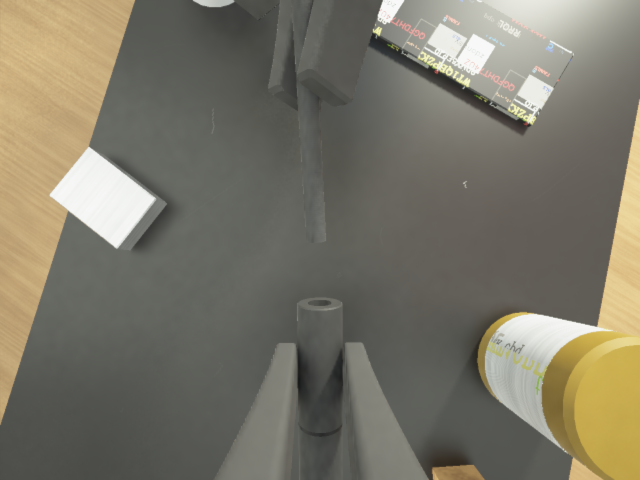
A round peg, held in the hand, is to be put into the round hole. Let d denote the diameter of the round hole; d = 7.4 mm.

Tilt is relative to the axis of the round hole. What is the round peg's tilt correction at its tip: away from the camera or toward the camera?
The tip needs 7.5° toward the camera.
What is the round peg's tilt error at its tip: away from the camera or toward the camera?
The tip is off by 7.5° away from the camera.
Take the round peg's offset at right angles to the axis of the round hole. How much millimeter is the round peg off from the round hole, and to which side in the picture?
1.0 mm to the left
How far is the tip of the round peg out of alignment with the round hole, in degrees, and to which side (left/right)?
2.7 degrees, right
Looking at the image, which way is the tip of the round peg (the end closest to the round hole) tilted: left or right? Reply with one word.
right
